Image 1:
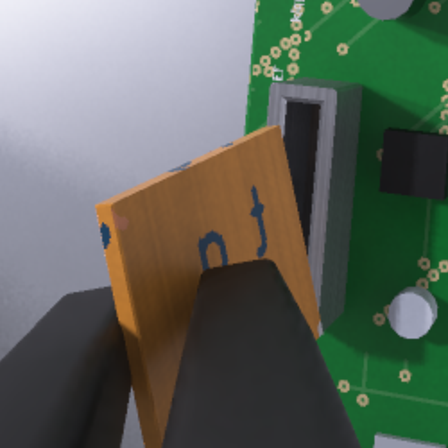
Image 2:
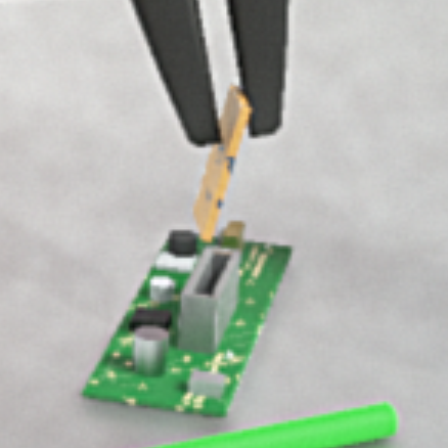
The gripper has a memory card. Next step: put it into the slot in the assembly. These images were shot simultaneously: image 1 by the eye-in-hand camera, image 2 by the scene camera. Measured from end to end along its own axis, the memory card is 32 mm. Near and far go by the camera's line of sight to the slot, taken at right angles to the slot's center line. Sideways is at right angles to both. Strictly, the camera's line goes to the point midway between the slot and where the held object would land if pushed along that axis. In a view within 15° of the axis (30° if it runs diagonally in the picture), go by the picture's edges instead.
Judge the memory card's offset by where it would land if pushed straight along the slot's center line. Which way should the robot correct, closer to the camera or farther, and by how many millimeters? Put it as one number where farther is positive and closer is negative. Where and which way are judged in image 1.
+3 mm

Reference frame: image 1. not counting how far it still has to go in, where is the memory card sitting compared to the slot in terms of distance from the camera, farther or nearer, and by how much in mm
nearer, 3 mm

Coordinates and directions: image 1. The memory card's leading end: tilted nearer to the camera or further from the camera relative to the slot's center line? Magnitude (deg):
Nearer, 14°

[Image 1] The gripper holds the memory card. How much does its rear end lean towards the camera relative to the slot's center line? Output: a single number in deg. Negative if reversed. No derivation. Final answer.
-14

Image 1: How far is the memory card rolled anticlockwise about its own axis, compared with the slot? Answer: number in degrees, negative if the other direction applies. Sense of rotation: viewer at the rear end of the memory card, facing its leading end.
+15

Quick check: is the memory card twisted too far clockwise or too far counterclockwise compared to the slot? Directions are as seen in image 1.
counterclockwise

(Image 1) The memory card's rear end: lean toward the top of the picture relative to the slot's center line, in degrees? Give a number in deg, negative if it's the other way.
-1
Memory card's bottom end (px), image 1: (294, 229)
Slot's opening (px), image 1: (293, 210)
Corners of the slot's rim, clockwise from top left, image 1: (285, 101), (319, 104), (301, 321), (266, 315)
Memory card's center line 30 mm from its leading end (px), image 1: (142, 327)
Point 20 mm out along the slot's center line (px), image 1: (240, 239)
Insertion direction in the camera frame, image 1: [0.26, 0.07, 0.96]
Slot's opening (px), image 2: (212, 272)
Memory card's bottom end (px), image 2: (201, 226)
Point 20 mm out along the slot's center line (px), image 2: (217, 191)
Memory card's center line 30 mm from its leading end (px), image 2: (237, 104)
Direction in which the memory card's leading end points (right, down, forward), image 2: [-0.27, 0.93, 0.24]
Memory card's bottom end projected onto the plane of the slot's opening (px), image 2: (198, 270)
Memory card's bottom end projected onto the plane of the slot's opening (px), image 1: (319, 214)

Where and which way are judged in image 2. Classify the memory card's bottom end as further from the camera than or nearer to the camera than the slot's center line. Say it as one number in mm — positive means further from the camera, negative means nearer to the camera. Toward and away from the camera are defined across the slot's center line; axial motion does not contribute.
+1
